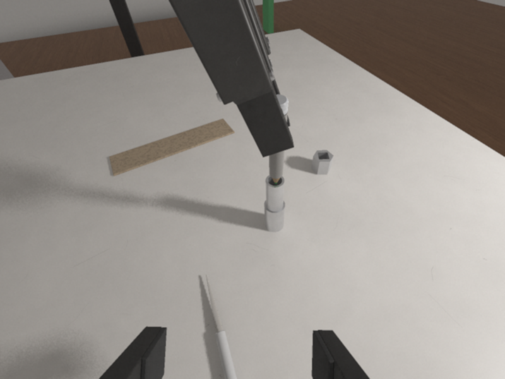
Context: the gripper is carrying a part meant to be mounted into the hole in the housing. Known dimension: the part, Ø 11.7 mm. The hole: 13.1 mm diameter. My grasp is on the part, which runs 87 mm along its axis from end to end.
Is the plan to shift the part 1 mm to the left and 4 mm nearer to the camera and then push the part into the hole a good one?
No. That move goes the wrong way. Swing the part's tail end 8° further from the camera, pivoting on its lower end. Shift the part 1 mm to the left and 4 mm further from the camera. Then guide it straight in.
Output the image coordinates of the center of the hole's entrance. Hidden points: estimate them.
(274, 180)
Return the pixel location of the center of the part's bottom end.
(275, 183)
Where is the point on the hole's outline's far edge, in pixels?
(275, 175)
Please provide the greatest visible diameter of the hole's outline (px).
15
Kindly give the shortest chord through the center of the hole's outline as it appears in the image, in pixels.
11
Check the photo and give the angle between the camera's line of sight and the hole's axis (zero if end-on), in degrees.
44
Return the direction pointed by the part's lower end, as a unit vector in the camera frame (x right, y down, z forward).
[0.04, 0.56, 0.83]
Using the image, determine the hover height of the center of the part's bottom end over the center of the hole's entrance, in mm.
0
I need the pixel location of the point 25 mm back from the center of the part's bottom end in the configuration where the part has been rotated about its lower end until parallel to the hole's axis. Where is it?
(276, 162)
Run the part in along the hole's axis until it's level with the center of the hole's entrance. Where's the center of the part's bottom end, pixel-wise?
(275, 183)
